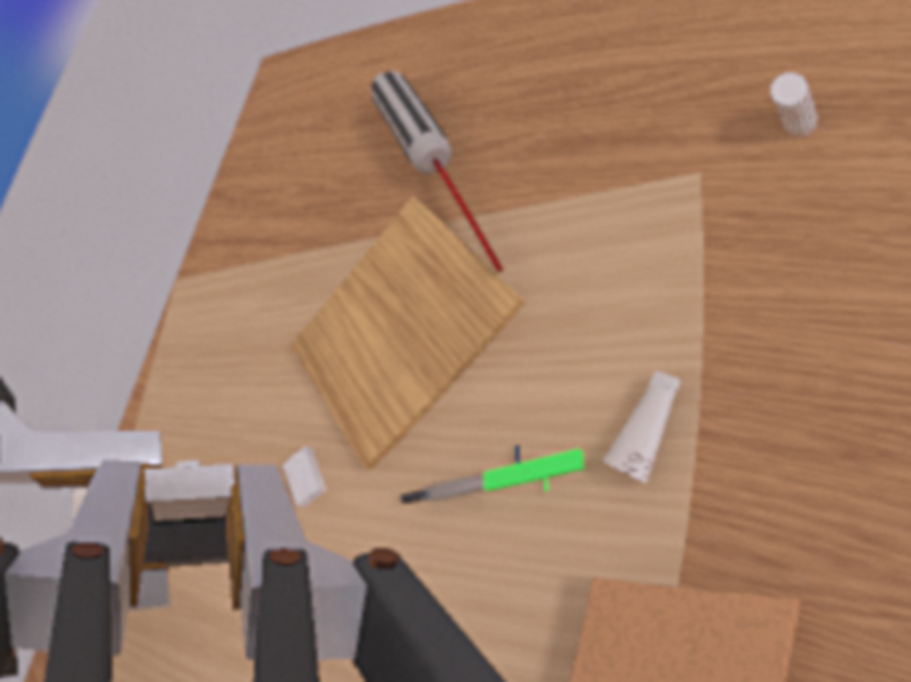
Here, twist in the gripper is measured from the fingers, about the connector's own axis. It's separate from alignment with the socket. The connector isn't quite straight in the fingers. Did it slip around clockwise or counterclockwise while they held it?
It slipped around counterclockwise, 5 degrees.

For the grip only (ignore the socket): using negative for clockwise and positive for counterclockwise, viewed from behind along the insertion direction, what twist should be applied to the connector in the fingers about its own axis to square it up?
-5°

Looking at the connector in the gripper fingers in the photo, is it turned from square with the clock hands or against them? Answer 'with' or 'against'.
against
